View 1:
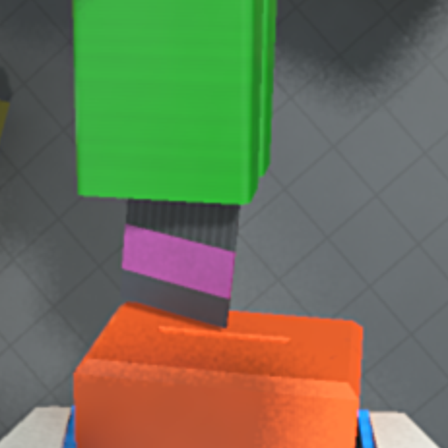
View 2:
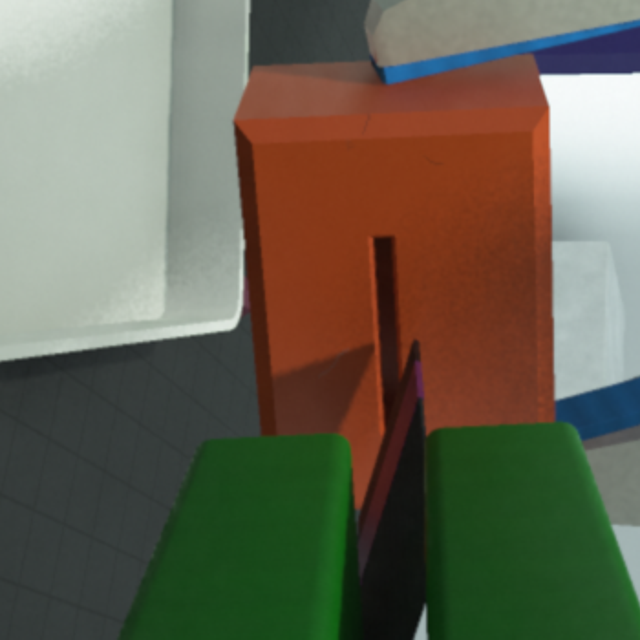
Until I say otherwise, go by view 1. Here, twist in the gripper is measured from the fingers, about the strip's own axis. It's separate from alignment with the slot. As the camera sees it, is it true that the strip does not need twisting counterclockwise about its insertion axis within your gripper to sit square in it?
No
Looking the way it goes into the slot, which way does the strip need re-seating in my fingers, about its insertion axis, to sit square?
Counterclockwise
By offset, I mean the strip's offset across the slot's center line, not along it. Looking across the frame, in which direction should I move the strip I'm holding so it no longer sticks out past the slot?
To the right.
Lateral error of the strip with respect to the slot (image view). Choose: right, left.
Left
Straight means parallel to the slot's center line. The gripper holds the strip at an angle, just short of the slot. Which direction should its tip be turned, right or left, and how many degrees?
Right, 3 degrees
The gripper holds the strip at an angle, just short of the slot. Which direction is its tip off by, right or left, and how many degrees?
Left, 3 degrees
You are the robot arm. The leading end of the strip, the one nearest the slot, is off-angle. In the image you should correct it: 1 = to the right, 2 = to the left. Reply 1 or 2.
1
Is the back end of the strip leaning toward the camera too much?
Yes
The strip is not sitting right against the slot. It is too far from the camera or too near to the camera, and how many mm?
Too far from the camera, by 1.3 mm.
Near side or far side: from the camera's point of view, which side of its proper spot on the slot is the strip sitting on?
Far side
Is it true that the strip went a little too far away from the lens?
Yes
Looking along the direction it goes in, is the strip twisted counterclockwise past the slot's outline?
No.
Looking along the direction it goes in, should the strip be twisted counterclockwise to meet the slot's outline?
Yes.
